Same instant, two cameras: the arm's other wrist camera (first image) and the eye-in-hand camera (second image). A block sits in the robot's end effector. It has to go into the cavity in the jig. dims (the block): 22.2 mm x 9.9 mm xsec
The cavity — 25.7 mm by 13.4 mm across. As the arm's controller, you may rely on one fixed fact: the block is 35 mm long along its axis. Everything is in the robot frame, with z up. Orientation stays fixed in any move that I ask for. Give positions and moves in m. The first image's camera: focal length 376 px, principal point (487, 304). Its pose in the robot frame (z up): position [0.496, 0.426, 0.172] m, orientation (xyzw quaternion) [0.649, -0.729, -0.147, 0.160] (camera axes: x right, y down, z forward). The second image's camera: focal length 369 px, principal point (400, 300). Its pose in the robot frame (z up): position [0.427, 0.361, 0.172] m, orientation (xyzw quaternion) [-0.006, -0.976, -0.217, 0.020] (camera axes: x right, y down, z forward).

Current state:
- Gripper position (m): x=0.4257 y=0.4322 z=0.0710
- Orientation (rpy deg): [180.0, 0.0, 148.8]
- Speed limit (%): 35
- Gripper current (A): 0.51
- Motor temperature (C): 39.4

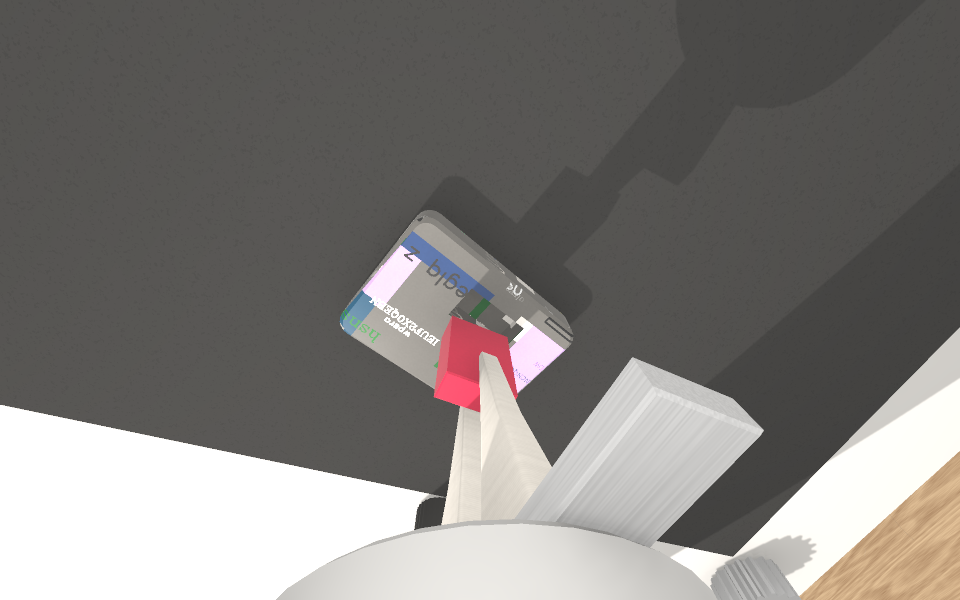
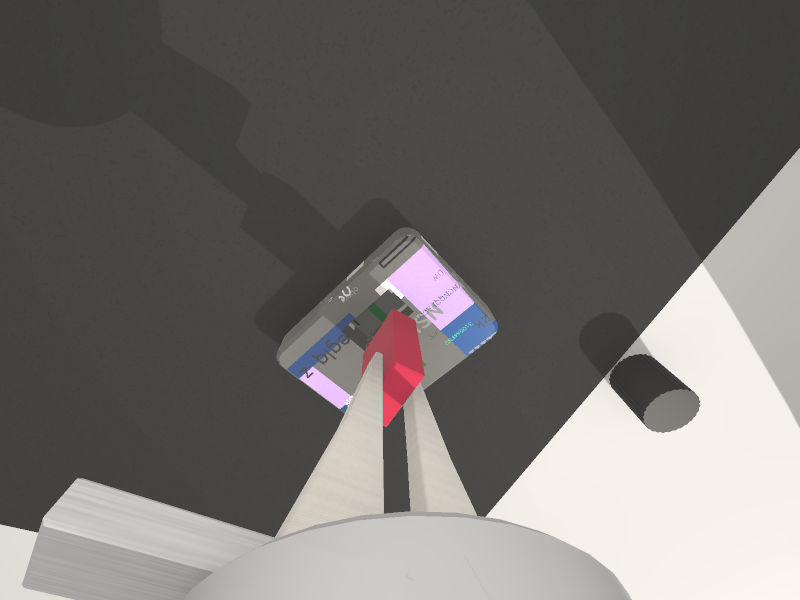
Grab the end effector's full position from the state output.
x=0.4257 y=0.4322 z=0.0710
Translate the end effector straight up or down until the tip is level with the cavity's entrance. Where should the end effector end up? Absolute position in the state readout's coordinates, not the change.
x=0.4257 y=0.4322 z=0.0683
